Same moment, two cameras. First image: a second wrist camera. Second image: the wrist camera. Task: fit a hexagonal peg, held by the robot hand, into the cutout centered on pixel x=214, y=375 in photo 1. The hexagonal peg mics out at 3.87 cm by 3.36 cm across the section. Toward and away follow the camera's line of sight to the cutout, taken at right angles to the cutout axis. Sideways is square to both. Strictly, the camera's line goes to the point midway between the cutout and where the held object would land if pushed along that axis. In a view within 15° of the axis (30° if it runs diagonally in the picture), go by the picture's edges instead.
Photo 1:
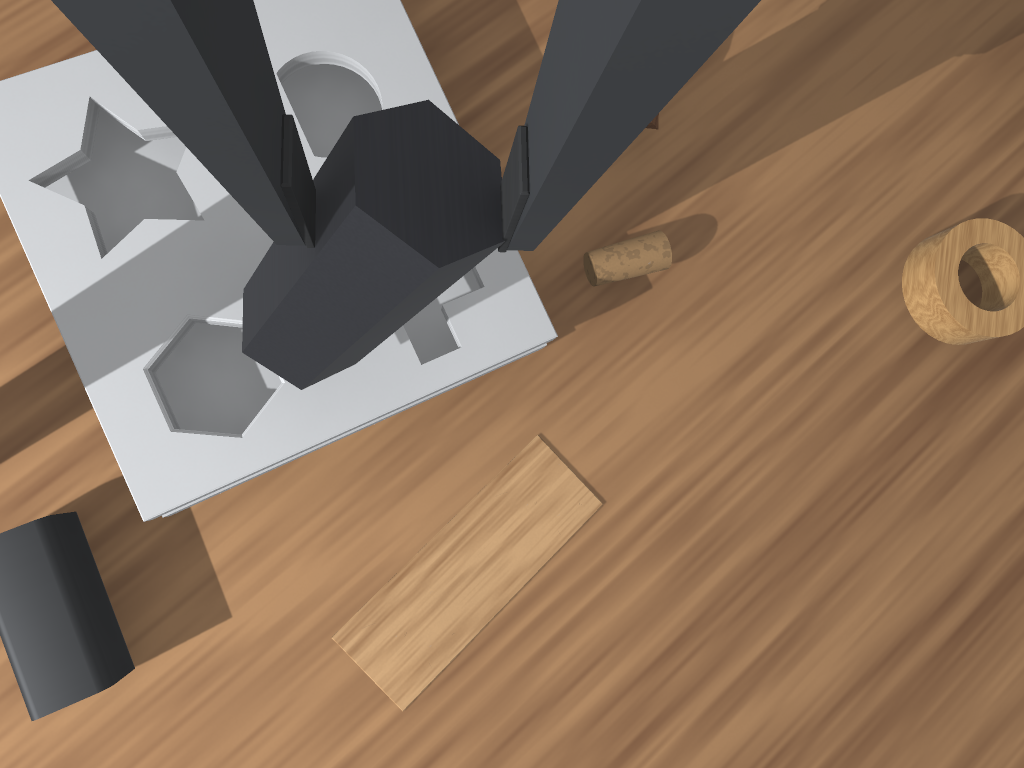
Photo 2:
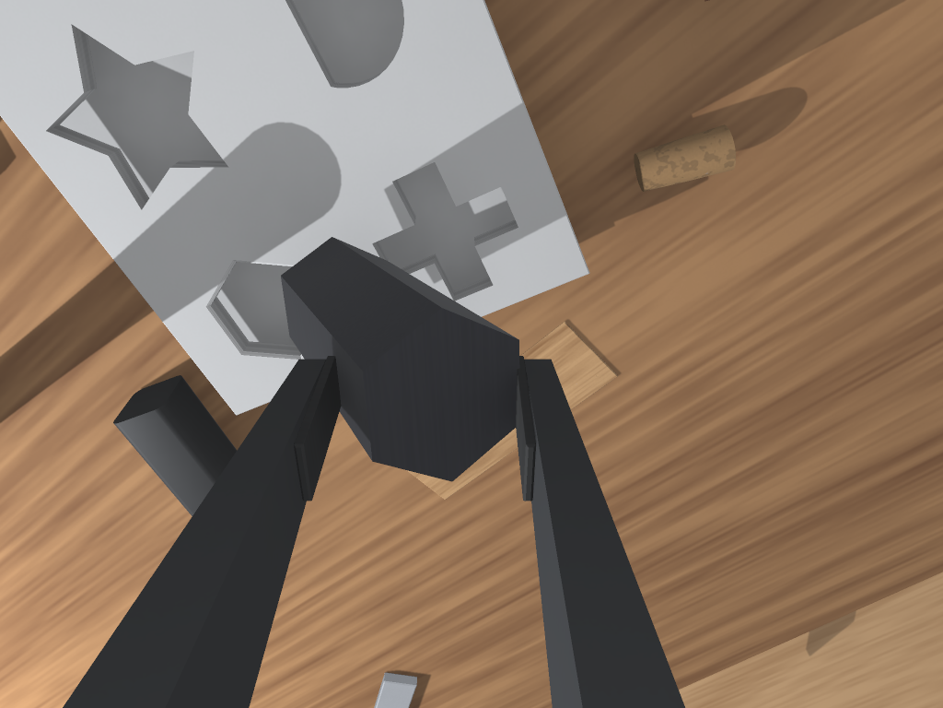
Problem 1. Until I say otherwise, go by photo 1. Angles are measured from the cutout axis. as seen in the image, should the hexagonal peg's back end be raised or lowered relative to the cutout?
it should be lowered.

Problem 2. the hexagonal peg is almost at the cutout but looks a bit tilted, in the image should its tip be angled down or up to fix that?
its tip should be angled up.

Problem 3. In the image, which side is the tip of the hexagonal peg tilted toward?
Left

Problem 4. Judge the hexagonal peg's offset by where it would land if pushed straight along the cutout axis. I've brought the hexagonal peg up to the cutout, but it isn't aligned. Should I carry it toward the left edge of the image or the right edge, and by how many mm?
The left edge, 27.5 mm

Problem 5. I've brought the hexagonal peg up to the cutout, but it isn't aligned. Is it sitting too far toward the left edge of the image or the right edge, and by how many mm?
The right edge, 27.5 mm

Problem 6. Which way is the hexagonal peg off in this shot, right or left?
It's off to the right.

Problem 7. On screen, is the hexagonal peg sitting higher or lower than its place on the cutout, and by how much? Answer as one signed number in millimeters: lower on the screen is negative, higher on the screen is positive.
+13.1 mm
